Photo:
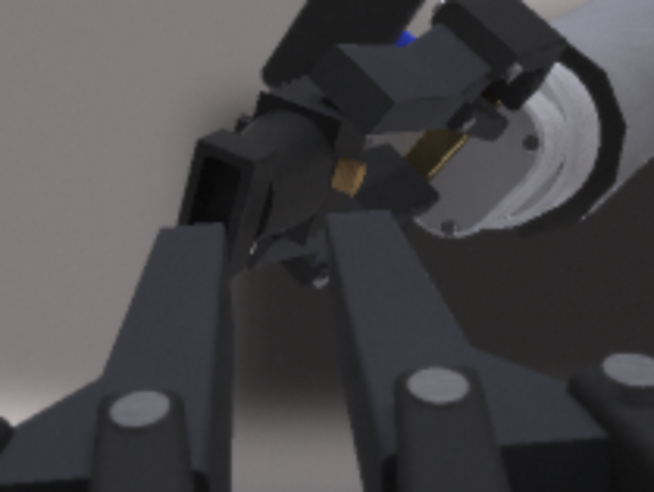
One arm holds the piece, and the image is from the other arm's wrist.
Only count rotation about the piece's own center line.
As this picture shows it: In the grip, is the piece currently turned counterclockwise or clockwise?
Counterclockwise
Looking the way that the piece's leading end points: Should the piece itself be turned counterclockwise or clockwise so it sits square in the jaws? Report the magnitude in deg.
23° counterclockwise
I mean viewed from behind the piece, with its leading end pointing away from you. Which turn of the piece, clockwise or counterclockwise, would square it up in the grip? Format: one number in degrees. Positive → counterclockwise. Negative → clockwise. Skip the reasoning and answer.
23
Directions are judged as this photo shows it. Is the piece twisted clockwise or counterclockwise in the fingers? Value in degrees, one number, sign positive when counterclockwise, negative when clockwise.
23
